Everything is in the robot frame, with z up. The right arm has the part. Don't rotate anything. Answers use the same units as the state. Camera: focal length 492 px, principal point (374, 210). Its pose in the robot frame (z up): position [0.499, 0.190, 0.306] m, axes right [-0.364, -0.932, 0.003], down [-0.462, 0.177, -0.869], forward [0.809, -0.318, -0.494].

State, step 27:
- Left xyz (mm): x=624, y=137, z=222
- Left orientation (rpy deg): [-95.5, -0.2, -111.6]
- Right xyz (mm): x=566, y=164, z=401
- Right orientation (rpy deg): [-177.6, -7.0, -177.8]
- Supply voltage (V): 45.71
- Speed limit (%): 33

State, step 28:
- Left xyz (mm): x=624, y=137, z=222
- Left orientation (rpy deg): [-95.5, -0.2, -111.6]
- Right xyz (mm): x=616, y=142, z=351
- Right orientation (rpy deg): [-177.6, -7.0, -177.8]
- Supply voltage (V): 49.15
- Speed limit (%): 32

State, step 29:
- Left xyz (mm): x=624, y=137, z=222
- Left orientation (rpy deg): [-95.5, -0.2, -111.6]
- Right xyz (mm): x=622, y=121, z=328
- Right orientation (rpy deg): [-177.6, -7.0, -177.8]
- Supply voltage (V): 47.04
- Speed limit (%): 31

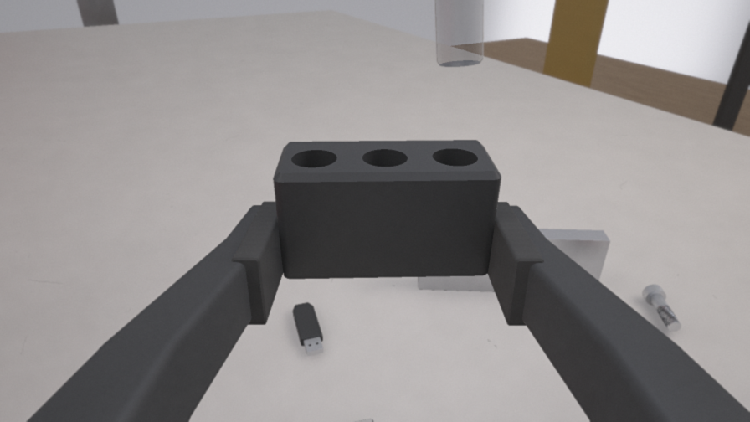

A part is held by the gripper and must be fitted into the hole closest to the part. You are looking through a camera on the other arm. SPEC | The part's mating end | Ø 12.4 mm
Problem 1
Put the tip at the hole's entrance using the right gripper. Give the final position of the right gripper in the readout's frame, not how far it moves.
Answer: x=620, y=121, z=302
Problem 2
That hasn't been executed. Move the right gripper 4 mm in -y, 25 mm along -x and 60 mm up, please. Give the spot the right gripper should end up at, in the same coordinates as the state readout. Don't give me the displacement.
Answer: x=597, y=117, z=388
